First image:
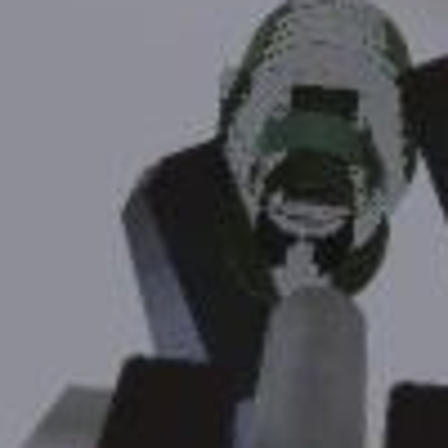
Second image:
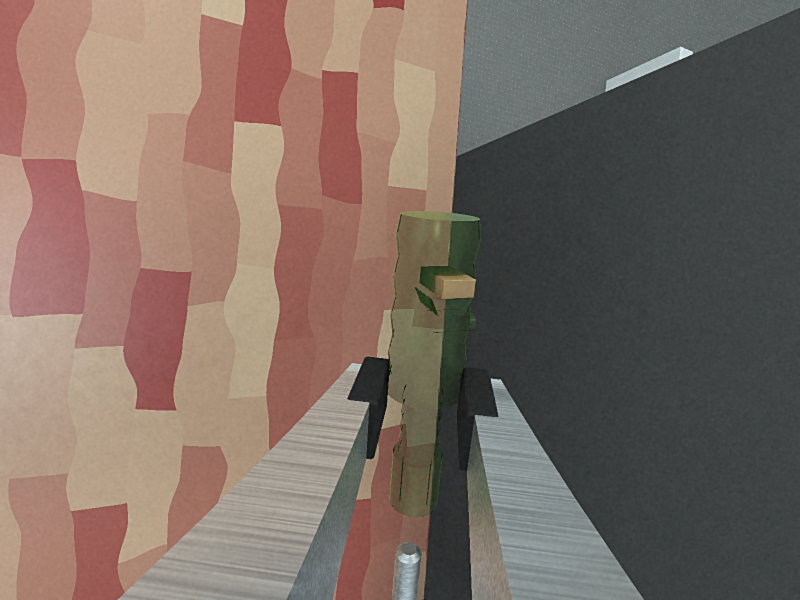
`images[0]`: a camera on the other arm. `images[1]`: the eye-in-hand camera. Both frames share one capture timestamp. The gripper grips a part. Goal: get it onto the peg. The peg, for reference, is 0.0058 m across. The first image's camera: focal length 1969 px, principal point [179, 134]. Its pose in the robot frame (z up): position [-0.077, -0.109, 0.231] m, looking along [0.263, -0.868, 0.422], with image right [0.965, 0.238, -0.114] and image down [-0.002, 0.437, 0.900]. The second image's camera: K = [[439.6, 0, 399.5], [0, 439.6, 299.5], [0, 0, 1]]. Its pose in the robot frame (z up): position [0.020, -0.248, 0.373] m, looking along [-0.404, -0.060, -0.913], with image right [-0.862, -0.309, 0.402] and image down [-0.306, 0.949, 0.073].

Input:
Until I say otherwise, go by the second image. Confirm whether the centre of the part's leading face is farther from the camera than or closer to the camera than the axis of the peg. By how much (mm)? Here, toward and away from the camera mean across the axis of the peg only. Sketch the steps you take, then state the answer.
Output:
The second image: leading end at [413, 500], peg at [408, 548]
The first image: leading end at [304, 231], peg at [318, 328]
Let g be the gap along the axis, d the offset away from the second image's camera, and s the offset to the right in the second image
s ≈ 0.0 mm
In the second image it looks 9.5 mm out along the axis: 0.69 g + 0.72 d = 9.5
In the first image it looks 6.0 mm out along the axis: 0.29 g + 0.87 d - 0.41 s = 6.0
Solving: g = 10.1 mm, d = 3.5 mm
Answer: farther, 3.5 mm
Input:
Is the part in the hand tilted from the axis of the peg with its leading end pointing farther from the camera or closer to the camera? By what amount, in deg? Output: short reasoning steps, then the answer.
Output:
Leading end at [413, 500]
50 mm back along its center line: [433, 284]
If it were straight, that would be at [434, 284]
The difference has a component of 0.0 px closer to the camera
At about 1.33 px/mm, that's 0.0 / 1.33 = 0.0 mm
Its tail end leans asin(0.0 / 50) = 0° that way
Answer: 0 deg
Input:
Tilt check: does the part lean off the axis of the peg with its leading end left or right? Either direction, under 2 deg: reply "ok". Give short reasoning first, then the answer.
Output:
Leading end at [413, 500]
50 mm back along its center line: [433, 284]
If it were straight, that would be at [434, 284]
The difference has a component of 0.7 px left
At about 5.28 px/mm, that's 0.7 / 5.28 = 0.1 mm
Its tail end leans asin(0.1 / 50) = 0° that way
Answer: ok
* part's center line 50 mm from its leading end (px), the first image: [324, 93]
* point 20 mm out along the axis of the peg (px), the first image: [326, 243]
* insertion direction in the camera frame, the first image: [-0.10, 0.19, -0.98]
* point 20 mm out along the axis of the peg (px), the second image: [416, 473]
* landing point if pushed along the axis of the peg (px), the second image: [409, 536]
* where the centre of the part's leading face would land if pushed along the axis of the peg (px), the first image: [298, 273]
